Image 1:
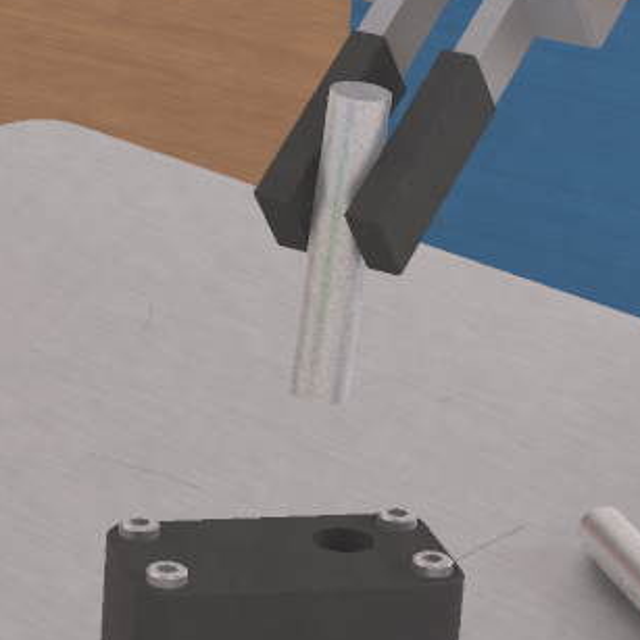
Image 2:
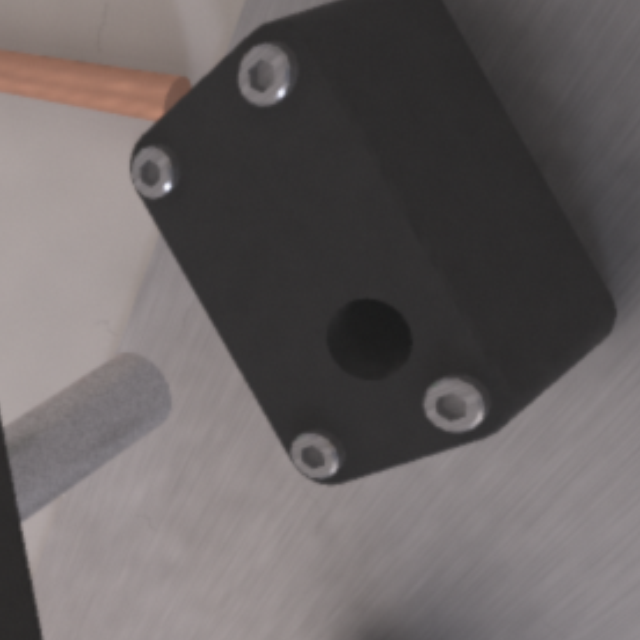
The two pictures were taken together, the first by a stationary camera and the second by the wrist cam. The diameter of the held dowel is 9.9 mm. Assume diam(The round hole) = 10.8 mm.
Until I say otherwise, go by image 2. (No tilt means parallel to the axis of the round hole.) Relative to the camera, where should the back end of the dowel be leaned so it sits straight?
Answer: Toward the camera

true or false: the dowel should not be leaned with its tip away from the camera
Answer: false

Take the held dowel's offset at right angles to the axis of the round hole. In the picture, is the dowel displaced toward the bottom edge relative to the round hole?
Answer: No

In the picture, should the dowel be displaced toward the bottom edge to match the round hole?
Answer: Yes

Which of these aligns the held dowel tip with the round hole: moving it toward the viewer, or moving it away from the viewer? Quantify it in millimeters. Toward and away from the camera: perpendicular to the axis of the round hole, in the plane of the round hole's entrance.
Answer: Toward, 8 mm

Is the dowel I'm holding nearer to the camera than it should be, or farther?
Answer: It's farther than it should be.

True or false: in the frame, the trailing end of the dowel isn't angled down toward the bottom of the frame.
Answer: False
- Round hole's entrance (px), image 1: (343, 540)
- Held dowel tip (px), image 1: (317, 392)
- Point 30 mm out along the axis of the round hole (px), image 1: (356, 373)
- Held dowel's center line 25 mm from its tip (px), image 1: (338, 249)
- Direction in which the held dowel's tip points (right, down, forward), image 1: [-0.11, 0.93, 0.34]
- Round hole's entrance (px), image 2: (367, 340)
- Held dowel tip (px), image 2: (137, 390)
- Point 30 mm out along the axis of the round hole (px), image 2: (225, 434)
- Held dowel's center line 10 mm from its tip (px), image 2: (80, 428)
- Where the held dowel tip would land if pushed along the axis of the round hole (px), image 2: (279, 307)
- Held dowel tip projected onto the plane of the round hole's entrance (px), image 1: (305, 561)
